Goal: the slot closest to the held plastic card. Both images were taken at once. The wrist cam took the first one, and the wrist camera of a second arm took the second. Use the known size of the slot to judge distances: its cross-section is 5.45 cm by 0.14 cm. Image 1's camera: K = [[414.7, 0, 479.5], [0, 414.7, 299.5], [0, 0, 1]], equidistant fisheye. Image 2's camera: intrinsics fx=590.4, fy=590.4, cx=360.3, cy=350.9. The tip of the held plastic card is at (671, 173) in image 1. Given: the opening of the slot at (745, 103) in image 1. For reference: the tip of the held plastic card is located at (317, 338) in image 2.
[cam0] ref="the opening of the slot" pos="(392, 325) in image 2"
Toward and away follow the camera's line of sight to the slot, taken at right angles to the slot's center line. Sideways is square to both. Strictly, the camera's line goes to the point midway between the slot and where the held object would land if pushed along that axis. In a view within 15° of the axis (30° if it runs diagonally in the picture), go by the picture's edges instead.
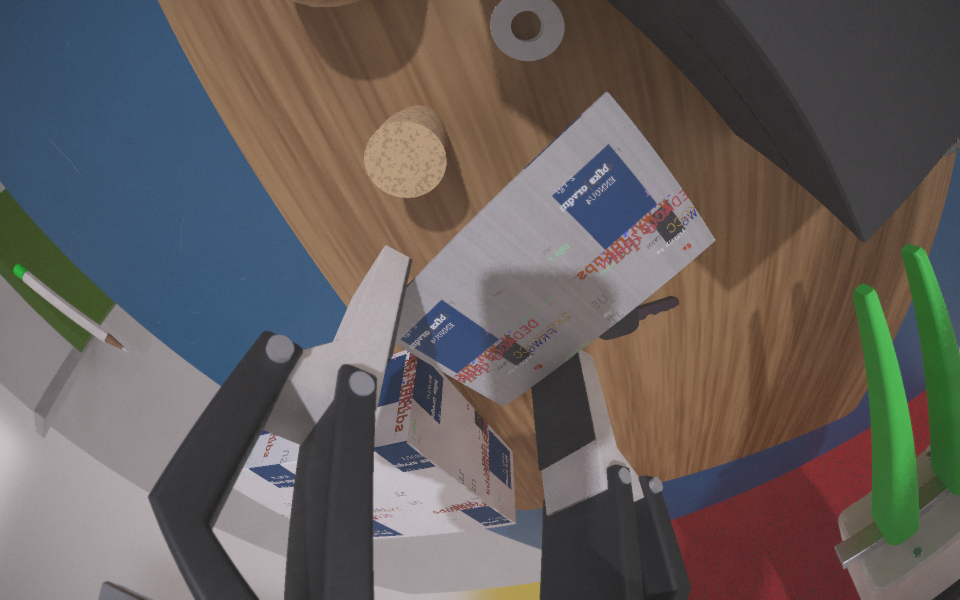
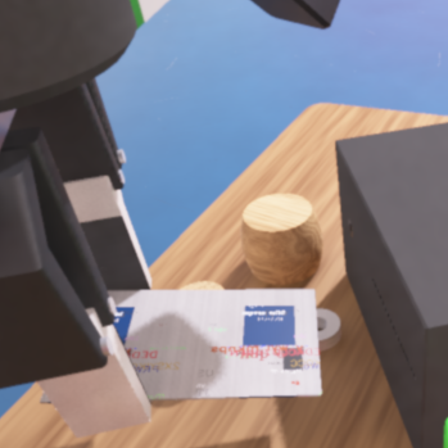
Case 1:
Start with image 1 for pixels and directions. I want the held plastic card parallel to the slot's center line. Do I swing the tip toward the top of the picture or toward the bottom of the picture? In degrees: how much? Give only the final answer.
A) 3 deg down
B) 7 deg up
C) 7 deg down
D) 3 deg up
D

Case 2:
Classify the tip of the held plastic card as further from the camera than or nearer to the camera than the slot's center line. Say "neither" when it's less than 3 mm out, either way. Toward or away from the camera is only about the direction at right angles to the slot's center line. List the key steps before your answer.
Image 1: tip at (671, 173), slot at (745, 103)
Image 2: tip at (317, 338), slot at (392, 325)
Let g be the gap along the axis, d the offset away from image 1's camera, and s the offset downward in image 1
s ≈ -1.3 mm
In image 1 it looks 26.3 mm out along the axis: 0.98 g + 0.22 d = 26.3
In image 2 it looks -1.0 mm across the axis (down is positive): 0.98 d + 0.18 s = -1.0
Solving: g = 27.0 mm, d = -0.8 mm
So: neither

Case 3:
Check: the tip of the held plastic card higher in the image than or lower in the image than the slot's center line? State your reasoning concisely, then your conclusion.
Tip at (671, 173), slot at (745, 103)
Gap along the axis ≈ 27.2 mm
Pushed straight in, it lands at (742, 99)
Its miss has a component of 5.3 px toward the top of the picture
Scale that way ≈ 4.13 px/mm
Offset = 5.3 / 4.13 = 1.3 mm
So: higher

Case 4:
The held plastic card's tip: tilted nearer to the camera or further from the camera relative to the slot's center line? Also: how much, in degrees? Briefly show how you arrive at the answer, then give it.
Tip at (671, 173)
50 mm back along its center line: (528, 297)
If it were straight, that would be at (544, 297)
The difference has a component of 14.6 px nearer to the camera
At about 1.61 px/mm, that's 14.6 / 1.61 = 9.1 mm
Its back end leans asin(9.1 / 50) = 10° that way, so its tip points further from the camera
So: further, 10 deg

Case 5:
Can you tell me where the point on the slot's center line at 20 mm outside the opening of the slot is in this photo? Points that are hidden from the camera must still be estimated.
(693, 157)

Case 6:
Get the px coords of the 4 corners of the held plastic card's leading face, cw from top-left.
(610, 95), (611, 96), (713, 237), (712, 235)

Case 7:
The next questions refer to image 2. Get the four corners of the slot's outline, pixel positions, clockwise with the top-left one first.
(373, 279), (415, 376), (415, 379), (373, 282)

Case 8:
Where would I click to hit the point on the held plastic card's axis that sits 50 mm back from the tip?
(172, 340)

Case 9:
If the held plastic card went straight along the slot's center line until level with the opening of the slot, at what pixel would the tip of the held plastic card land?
(391, 322)

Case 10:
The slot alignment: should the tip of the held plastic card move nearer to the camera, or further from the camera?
nearer

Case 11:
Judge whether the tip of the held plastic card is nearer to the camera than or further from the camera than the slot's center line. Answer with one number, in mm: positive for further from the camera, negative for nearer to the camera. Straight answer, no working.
1.1
